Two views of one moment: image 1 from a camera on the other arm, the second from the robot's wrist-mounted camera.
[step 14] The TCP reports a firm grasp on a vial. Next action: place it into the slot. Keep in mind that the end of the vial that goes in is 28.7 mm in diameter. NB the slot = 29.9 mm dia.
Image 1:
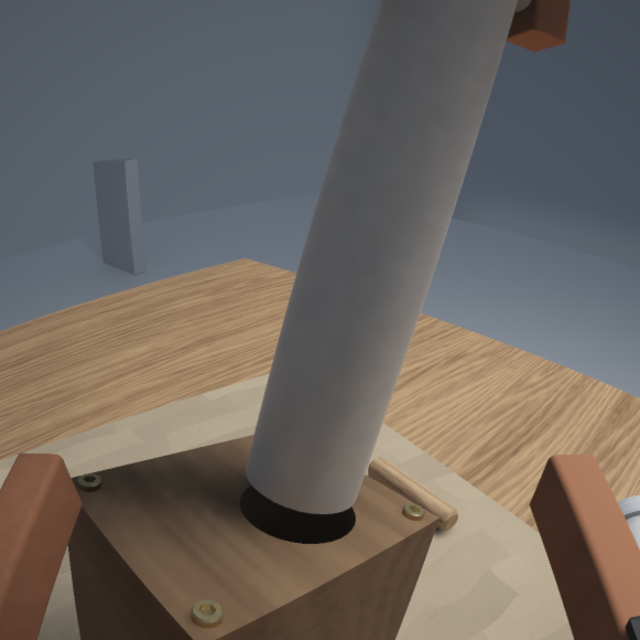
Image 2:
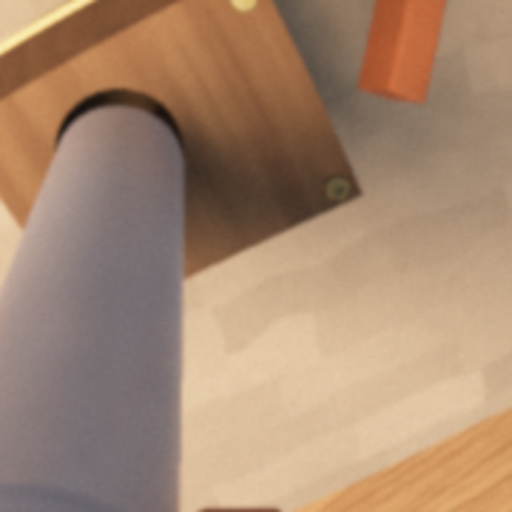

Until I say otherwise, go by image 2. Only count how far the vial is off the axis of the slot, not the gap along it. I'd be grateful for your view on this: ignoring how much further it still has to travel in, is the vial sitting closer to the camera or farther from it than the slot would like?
farther
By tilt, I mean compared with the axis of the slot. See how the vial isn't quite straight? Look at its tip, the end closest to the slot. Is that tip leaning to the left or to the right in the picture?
Right
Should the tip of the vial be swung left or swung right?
It should be swung left.
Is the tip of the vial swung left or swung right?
It's swung right.
